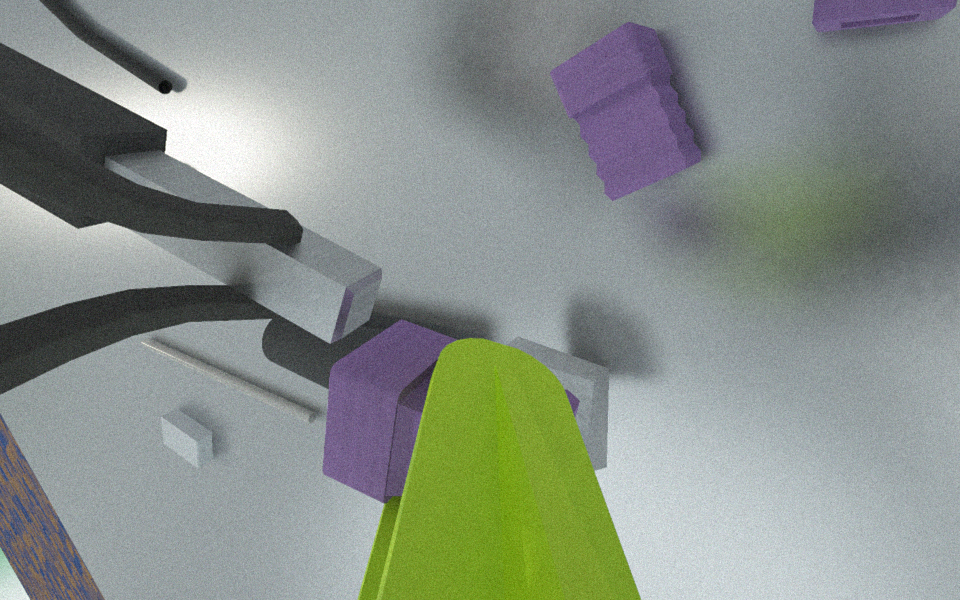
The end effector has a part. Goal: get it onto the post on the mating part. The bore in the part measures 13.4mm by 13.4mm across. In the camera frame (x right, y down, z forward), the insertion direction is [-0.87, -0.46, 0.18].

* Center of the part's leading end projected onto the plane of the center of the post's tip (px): (320, 367)
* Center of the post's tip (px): (362, 307)
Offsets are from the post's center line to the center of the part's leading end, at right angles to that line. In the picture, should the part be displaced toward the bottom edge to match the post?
No
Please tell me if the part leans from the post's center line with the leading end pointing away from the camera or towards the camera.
Away
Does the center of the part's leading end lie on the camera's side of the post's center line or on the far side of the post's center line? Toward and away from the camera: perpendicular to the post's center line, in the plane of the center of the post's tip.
Camera's side
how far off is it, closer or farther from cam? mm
closer, 2.5 mm
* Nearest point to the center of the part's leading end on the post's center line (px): (404, 331)
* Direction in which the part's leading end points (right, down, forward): [-0.90, -0.31, 0.30]
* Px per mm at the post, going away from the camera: 1.8
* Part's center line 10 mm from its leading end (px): (411, 412)
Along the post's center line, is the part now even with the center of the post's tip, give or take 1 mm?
No
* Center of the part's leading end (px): (364, 393)
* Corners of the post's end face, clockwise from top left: (354, 294), (382, 278), (369, 319), (341, 338)
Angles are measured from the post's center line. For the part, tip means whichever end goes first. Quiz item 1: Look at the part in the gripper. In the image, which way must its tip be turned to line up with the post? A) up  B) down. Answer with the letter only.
A
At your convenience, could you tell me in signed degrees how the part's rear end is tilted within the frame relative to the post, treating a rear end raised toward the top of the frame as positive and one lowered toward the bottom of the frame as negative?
+7°
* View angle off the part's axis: 65°
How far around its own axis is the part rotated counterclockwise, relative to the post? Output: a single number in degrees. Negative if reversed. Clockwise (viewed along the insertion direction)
0
